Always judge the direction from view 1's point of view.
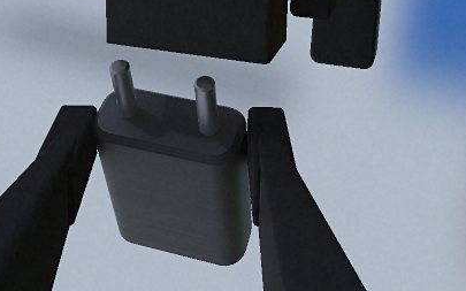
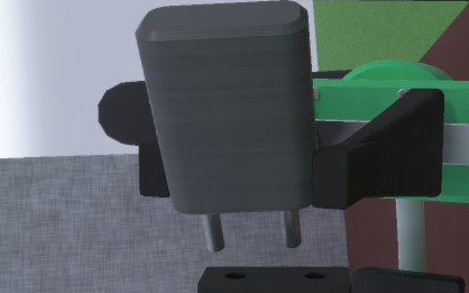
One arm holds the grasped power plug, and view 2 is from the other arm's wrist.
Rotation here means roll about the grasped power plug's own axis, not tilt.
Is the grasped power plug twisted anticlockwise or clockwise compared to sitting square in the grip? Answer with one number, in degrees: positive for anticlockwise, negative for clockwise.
-17
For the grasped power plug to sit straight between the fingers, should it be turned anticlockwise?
yes
